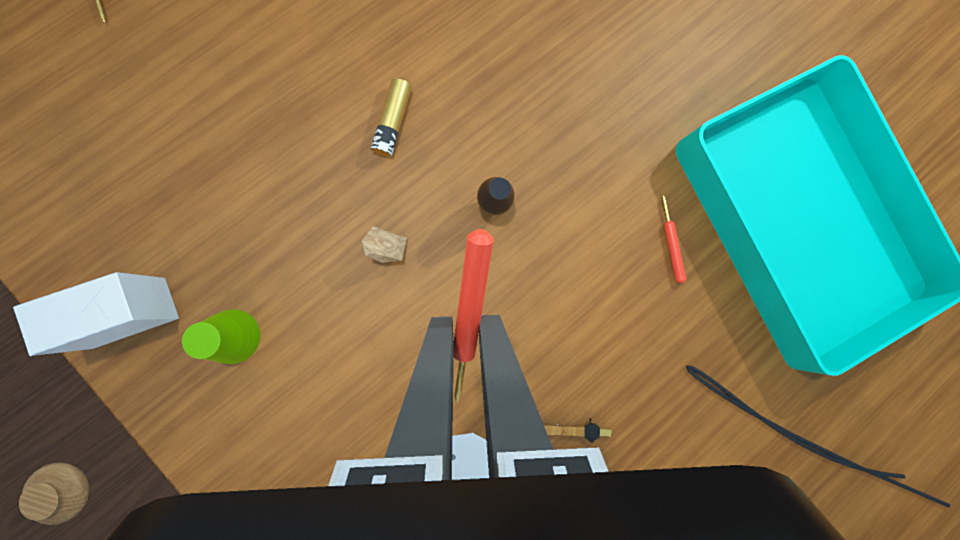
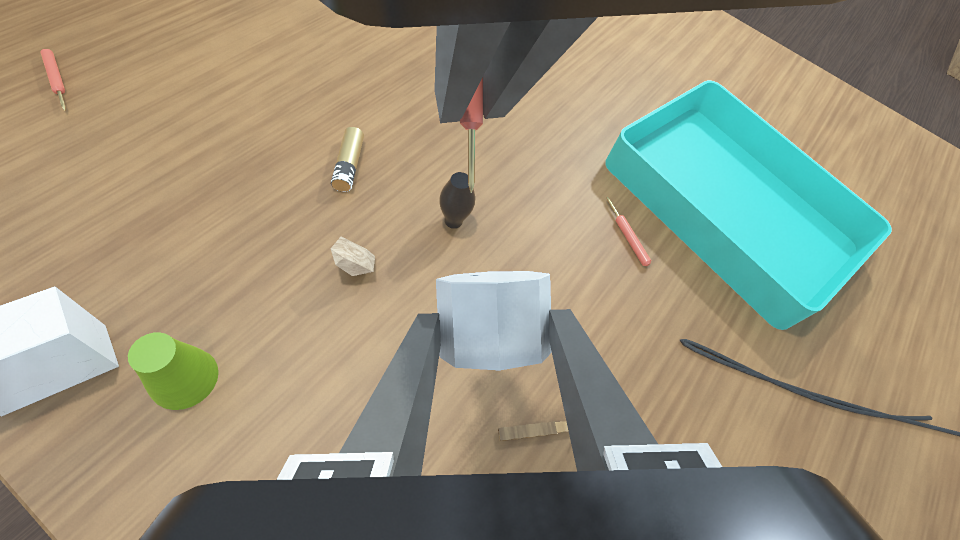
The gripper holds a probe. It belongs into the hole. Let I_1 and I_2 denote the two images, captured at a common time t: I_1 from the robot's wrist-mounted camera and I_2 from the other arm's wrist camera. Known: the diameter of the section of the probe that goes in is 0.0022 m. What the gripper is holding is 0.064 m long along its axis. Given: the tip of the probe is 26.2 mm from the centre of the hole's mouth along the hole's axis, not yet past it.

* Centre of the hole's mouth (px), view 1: (451, 457)
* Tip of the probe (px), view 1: (456, 402)
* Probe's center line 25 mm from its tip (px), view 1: (464, 344)
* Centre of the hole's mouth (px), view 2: (474, 275)
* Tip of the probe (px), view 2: (471, 193)
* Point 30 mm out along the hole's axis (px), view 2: (470, 181)
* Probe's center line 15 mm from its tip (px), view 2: (471, 144)
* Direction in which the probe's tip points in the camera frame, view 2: [-0.01, 0.99, 0.14]
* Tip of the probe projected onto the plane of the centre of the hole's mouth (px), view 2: (474, 275)
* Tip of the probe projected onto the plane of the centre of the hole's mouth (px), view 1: (451, 457)
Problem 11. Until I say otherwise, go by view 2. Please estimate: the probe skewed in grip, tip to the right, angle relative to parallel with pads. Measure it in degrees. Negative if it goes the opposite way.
-7.8
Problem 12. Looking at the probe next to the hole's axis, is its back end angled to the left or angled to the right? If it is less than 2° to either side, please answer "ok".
Right
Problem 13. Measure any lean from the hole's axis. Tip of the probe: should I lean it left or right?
Right.
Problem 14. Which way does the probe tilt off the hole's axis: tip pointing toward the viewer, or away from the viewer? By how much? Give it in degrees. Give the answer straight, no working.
Away, 3.2°
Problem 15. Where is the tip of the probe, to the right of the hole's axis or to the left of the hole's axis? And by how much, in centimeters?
0.0 cm
